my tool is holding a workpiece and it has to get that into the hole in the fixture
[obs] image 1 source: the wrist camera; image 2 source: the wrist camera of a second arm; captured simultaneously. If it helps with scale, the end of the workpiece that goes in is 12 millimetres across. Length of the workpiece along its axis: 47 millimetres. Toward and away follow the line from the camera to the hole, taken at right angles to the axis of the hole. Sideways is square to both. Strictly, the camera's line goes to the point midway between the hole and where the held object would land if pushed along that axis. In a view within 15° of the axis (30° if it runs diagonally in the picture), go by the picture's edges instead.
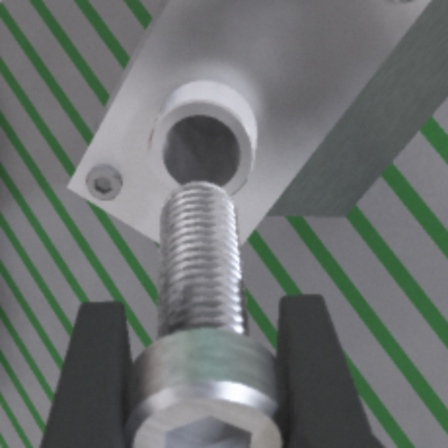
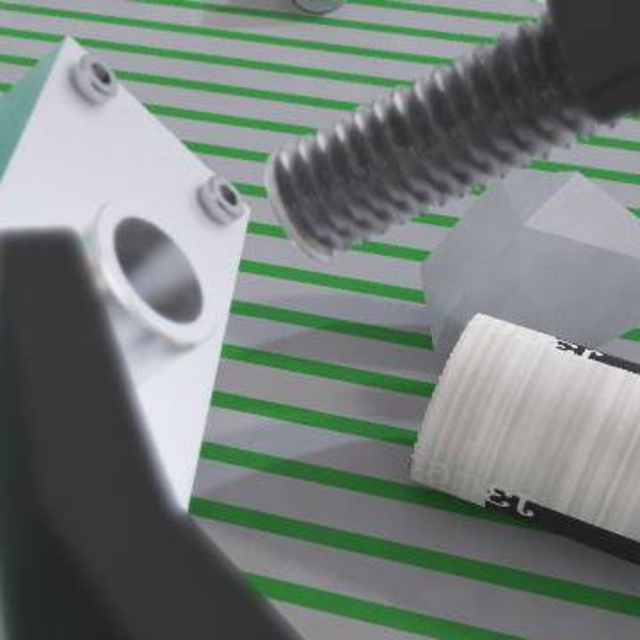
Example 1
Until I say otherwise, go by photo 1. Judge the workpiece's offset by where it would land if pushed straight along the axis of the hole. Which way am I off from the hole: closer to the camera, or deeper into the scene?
Deeper into the scene.

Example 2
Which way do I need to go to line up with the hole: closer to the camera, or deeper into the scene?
Closer to the camera.

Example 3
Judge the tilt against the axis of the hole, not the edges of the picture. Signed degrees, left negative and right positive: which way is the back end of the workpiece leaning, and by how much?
+8°

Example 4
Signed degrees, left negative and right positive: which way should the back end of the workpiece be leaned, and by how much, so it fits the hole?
-8°

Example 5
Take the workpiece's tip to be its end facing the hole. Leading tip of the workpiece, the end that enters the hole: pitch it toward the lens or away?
Away

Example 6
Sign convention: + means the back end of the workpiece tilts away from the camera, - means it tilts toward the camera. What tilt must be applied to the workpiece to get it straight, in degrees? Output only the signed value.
-4
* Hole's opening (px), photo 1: [201, 154]
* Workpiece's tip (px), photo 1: [198, 214]
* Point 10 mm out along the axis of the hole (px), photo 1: [195, 179]
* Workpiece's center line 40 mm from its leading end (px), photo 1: [206, 404]
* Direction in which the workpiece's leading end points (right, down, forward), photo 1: [-0.05, -0.72, 0.69]
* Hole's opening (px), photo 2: [158, 269]
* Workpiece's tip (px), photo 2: [296, 207]
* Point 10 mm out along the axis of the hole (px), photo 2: [230, 217]
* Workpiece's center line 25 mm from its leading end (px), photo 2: [554, 80]
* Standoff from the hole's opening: 16 mm
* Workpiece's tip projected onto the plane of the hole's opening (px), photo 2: [172, 294]
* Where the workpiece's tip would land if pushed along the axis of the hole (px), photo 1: [208, 170]

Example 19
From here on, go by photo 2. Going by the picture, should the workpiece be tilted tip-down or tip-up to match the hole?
tip-down

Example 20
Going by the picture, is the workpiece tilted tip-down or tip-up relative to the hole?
tip-up
